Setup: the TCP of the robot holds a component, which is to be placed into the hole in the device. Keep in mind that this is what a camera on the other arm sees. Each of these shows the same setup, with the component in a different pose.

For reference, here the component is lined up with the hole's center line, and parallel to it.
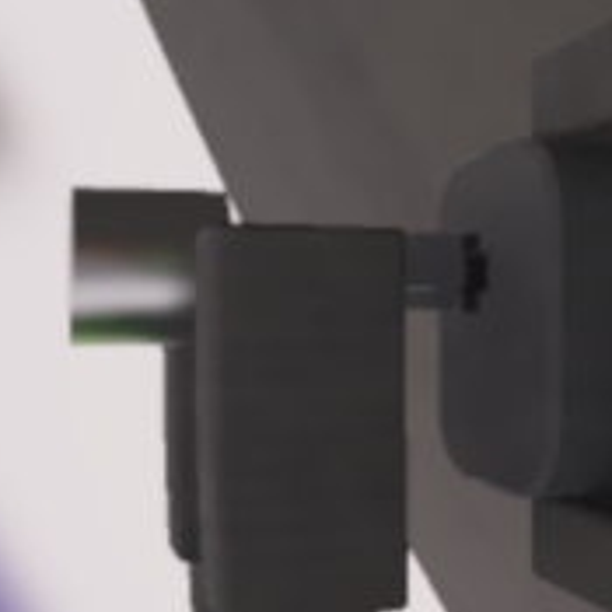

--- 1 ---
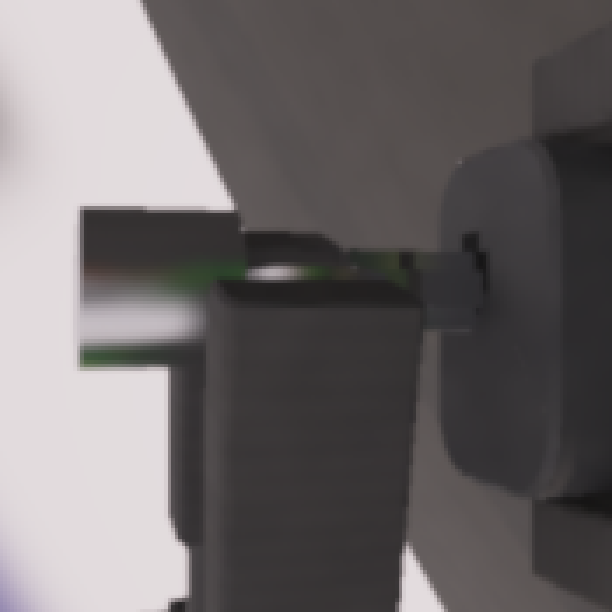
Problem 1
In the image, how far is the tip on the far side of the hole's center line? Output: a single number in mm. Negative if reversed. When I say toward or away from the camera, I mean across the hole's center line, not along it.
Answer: -2.8
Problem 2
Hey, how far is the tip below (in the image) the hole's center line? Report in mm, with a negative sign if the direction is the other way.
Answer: 2.0
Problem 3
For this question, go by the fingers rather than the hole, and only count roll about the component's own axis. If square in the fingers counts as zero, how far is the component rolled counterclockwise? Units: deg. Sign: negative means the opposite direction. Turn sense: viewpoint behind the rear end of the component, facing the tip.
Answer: 17
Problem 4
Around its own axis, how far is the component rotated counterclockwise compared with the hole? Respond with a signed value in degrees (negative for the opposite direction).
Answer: 3
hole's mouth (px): x=470, y=272
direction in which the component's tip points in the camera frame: [0.87, 0.00, 0.49]

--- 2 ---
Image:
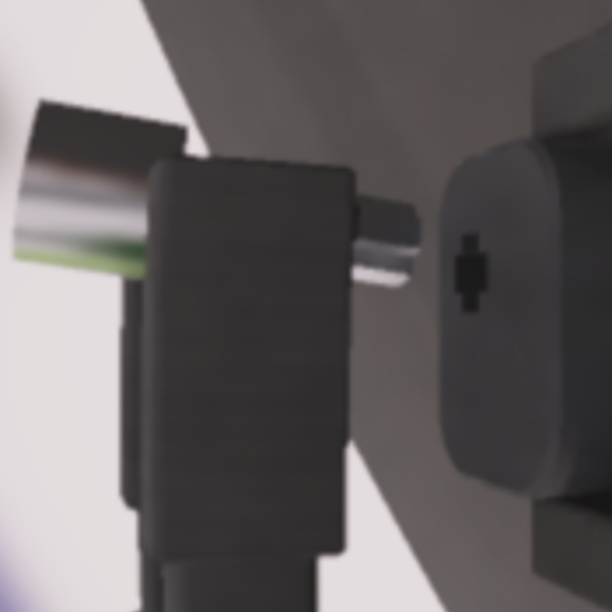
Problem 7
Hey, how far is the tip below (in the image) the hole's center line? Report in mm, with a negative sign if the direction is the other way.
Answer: -2.6
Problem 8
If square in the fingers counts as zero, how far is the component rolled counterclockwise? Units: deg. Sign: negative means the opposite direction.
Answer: 14
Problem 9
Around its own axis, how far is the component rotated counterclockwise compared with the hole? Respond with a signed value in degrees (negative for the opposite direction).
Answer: 15
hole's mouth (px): x=470, y=272
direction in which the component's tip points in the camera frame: [0.88, 0.14, 0.45]
